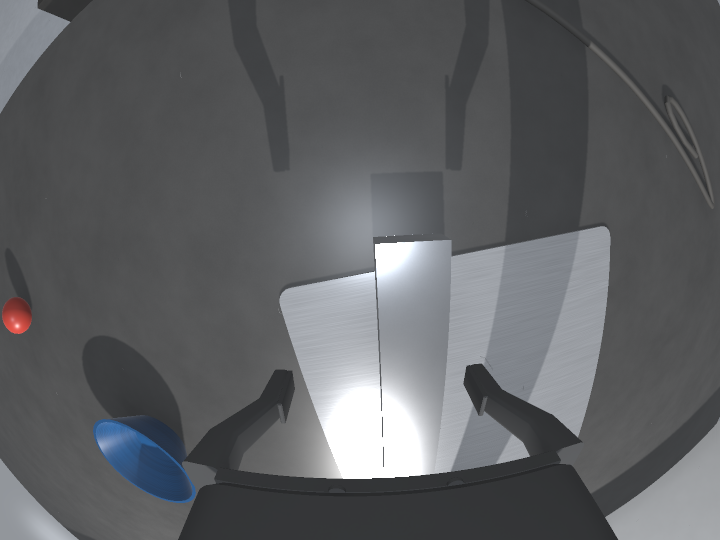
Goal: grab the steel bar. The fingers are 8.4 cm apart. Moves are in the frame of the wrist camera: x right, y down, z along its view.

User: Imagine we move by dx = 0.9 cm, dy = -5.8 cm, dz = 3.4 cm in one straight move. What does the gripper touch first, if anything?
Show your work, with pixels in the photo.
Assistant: Path of the gripper's tip: [380, 379] to [393, 259]
Height above the table: 6.3 cm to 1.5 cm
Nothing is in the way.
Answer: Nothing
